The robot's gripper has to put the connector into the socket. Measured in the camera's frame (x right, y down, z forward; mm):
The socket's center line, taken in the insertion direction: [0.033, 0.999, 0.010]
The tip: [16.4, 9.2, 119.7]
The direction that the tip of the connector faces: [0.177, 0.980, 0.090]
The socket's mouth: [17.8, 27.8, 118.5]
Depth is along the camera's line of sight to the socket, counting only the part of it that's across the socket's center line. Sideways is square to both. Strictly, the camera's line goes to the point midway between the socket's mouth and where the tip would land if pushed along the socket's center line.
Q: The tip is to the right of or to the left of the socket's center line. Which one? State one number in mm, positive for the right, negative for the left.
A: -0.9
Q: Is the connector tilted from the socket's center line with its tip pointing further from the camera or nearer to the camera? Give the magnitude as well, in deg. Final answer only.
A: further, 6 degrees
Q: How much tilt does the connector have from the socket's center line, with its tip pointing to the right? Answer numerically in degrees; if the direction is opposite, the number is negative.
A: 8
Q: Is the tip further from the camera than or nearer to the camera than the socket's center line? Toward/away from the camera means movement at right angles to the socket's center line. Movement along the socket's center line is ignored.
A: further
